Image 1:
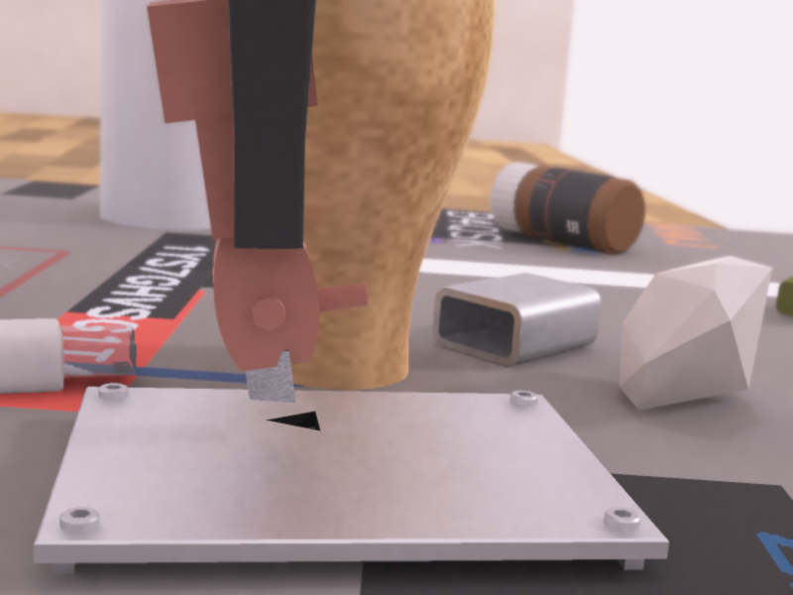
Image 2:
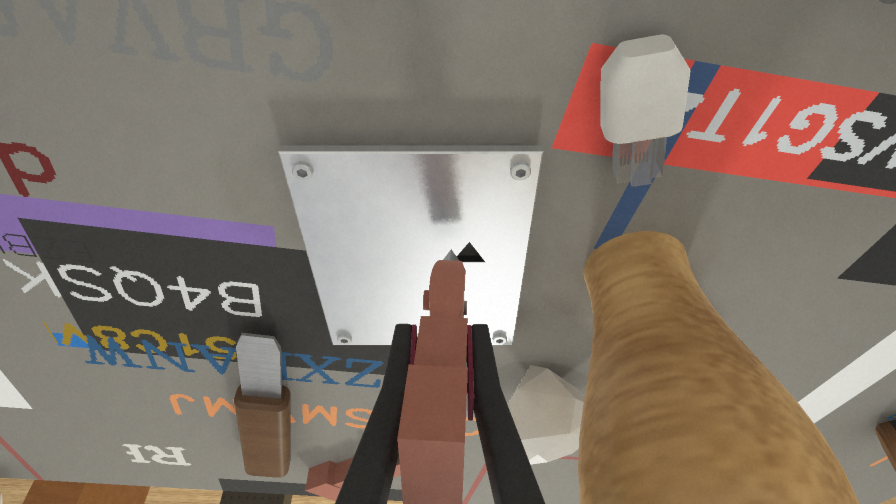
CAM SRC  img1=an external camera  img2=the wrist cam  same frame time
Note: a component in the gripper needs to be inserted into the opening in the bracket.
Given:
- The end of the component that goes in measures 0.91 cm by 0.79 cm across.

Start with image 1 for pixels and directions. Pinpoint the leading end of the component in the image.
x=279, y=395
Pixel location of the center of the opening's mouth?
x=300, y=420
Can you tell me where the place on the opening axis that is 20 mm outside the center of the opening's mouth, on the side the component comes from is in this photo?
x=305, y=314
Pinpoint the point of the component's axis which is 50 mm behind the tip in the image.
x=241, y=112
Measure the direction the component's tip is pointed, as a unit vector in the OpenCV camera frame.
[0.09, 0.95, 0.31]
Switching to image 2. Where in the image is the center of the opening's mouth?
x=468, y=255
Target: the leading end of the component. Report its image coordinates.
x=451, y=261
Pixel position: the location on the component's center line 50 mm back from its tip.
x=438, y=399
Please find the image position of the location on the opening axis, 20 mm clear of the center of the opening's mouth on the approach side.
x=470, y=307
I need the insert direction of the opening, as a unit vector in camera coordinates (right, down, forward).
[0.00, -0.74, 0.68]
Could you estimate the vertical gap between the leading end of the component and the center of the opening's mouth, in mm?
7 mm
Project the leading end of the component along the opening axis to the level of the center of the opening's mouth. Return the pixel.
x=450, y=246
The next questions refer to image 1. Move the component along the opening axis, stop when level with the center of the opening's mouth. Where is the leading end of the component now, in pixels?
x=277, y=430
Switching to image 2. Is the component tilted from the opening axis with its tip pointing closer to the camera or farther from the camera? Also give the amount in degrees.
farther, 10°
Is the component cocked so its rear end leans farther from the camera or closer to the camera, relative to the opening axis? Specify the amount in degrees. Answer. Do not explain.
closer, 10°
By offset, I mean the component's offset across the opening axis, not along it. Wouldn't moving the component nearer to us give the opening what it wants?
No
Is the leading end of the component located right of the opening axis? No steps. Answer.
no
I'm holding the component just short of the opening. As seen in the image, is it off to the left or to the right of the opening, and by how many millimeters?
To the left, 5 mm
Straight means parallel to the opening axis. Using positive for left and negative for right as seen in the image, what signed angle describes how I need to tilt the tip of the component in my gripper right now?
3°
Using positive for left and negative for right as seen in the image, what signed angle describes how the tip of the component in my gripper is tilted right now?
-3°
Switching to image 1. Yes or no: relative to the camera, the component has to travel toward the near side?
No
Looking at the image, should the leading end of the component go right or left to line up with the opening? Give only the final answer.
right
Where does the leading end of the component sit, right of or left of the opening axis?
left
